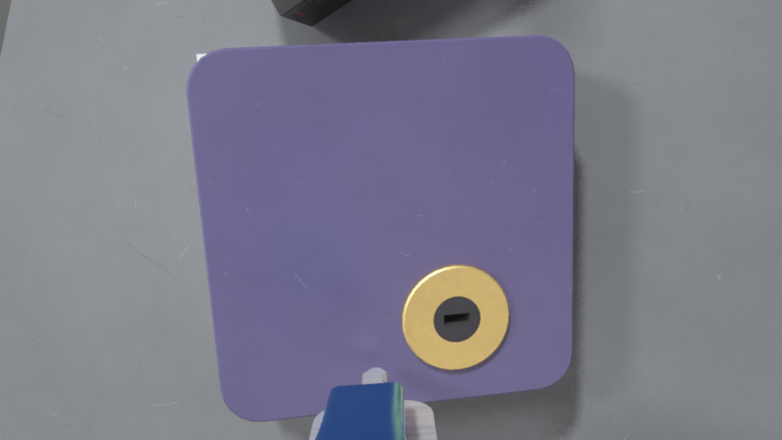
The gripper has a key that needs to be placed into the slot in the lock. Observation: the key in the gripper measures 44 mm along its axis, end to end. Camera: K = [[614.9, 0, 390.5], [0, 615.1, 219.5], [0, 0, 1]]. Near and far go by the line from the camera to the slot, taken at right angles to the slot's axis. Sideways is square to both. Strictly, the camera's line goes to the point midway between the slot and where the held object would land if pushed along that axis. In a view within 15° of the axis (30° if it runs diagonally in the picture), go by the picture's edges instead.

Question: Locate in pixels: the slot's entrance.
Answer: (457, 319)

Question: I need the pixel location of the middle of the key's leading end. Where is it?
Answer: (376, 372)

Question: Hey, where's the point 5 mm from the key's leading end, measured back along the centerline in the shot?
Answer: (376, 381)

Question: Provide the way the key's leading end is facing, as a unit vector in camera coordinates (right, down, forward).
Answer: [0.00, -0.18, 0.98]

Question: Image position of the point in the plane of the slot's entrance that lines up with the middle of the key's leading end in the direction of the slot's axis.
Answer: (374, 366)

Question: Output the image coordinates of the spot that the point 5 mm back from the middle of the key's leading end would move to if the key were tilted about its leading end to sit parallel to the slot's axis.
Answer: (378, 381)

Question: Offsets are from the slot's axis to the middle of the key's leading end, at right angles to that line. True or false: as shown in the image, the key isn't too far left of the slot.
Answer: False

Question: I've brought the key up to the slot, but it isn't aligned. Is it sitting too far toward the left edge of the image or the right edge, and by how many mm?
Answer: The left edge, 23.7 mm

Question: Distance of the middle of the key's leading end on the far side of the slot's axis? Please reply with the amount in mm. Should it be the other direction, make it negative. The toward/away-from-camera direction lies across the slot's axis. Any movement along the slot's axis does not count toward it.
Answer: 1.9

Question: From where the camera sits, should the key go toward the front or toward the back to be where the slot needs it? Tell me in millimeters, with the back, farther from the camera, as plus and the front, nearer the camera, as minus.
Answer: -1.9 mm

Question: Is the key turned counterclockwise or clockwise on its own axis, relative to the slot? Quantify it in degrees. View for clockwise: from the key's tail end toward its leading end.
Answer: Counterclockwise, 1°

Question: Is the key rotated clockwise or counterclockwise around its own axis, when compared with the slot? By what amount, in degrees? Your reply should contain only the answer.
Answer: Counterclockwise, 1°

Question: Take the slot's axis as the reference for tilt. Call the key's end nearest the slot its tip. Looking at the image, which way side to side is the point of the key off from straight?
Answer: Right

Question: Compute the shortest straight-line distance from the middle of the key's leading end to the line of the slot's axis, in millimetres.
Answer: 23.8 mm
